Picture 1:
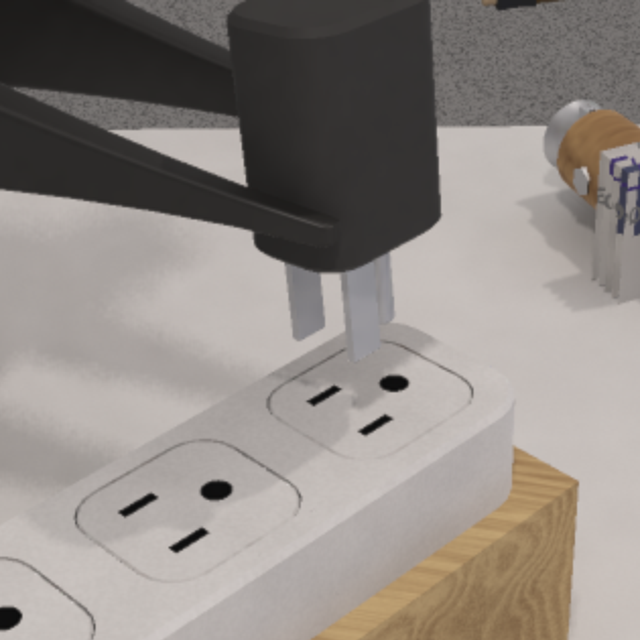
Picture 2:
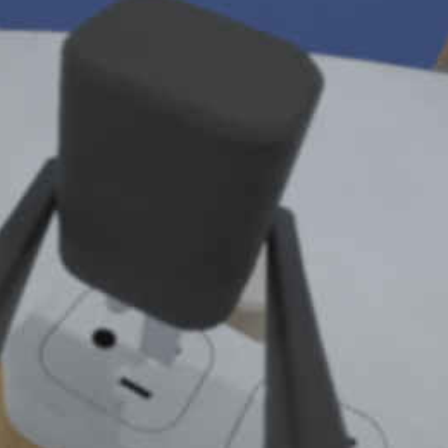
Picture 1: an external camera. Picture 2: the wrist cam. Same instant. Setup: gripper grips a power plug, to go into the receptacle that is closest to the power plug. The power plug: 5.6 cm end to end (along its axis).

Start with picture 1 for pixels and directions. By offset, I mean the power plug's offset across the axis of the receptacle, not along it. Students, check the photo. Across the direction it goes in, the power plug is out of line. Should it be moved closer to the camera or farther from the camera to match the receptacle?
Farther

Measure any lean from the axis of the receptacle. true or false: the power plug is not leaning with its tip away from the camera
true

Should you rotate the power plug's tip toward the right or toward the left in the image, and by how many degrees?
Toward the left, 2.5°

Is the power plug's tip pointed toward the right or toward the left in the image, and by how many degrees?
Toward the right, 2.5°

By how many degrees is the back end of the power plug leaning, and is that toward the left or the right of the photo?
2.5°, toward the left.

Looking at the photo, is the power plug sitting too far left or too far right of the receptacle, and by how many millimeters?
Too far left, 1.8 mm

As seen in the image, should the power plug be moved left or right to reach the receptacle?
Right

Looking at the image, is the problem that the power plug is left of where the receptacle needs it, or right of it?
It's left of it.

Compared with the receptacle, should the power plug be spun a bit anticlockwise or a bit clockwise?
clockwise

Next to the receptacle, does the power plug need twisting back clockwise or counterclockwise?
clockwise

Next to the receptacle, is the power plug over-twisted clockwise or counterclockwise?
counterclockwise
